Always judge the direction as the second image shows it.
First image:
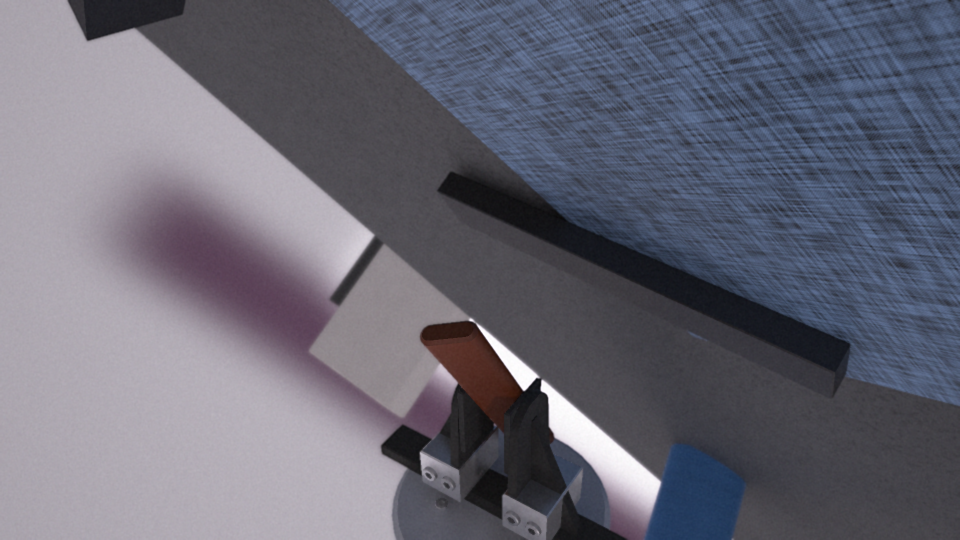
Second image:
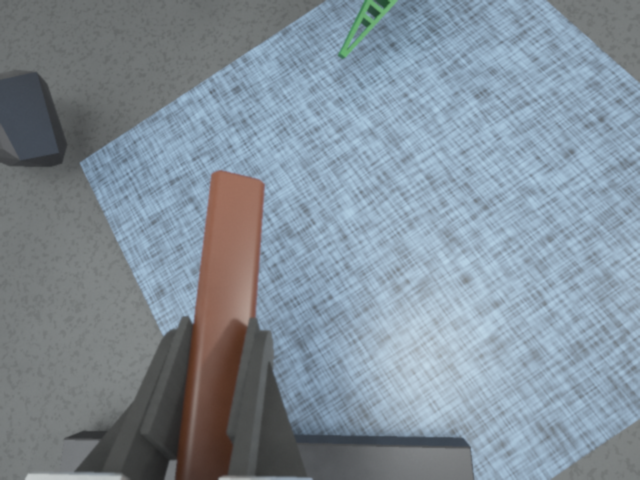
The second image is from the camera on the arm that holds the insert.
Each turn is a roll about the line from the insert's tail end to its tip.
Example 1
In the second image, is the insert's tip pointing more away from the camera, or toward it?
Away

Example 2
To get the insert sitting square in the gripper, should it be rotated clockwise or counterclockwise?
Counterclockwise
